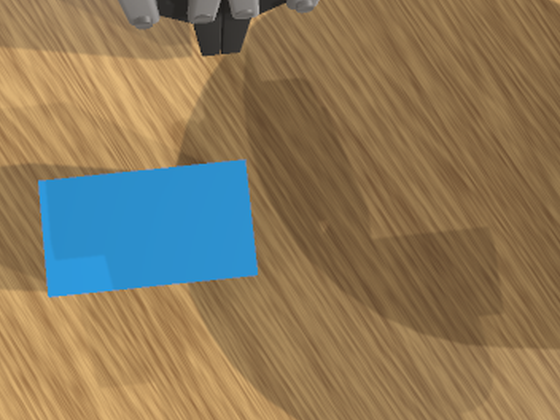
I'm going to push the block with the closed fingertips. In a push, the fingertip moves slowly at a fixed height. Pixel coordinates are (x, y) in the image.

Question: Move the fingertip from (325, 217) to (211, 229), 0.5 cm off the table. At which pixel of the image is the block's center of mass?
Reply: (153, 231)

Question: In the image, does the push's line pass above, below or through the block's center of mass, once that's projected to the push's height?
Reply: Through it

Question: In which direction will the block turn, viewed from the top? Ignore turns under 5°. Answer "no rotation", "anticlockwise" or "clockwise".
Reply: no rotation
